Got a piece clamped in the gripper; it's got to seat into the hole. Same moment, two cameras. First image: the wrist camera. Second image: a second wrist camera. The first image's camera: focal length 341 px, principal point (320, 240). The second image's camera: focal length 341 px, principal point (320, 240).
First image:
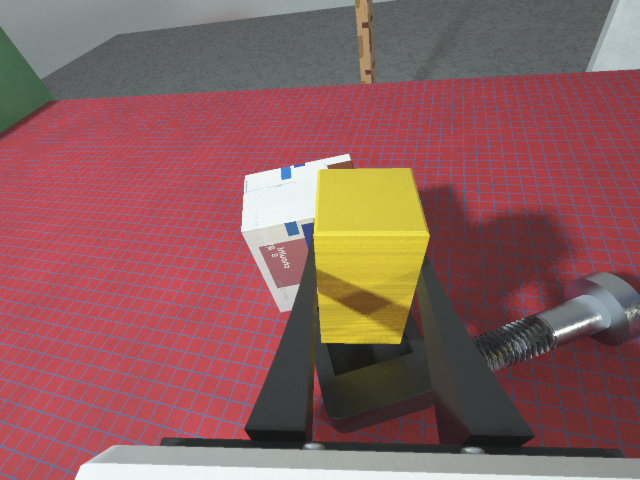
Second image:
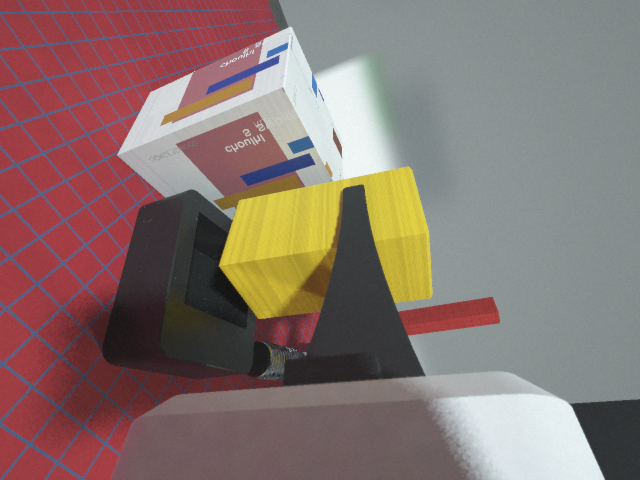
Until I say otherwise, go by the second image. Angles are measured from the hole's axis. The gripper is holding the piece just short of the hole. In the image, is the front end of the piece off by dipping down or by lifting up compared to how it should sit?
up
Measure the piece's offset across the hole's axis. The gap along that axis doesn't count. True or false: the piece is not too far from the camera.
False
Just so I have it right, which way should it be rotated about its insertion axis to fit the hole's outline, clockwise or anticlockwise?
Anticlockwise
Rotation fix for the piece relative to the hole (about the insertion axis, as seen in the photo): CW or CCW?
CCW
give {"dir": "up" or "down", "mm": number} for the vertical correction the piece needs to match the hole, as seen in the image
{"dir": "down", "mm": 4}
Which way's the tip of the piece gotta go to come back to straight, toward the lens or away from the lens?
Away
